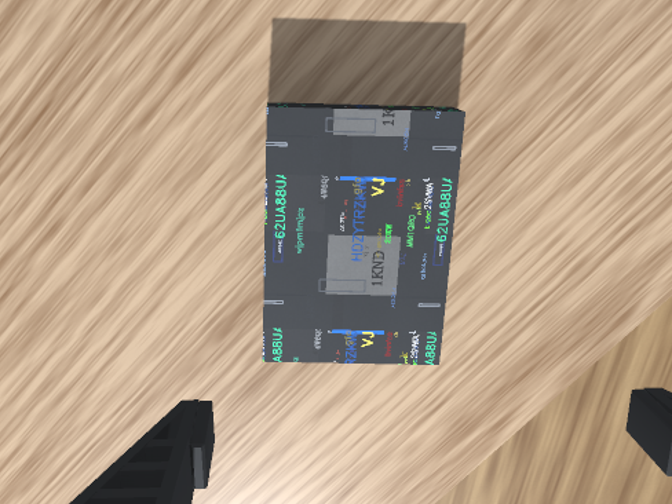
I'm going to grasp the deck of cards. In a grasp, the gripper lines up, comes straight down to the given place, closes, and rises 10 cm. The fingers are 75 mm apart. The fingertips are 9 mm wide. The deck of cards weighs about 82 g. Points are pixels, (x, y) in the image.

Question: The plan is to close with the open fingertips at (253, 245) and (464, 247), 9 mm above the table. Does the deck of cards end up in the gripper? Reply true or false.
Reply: true
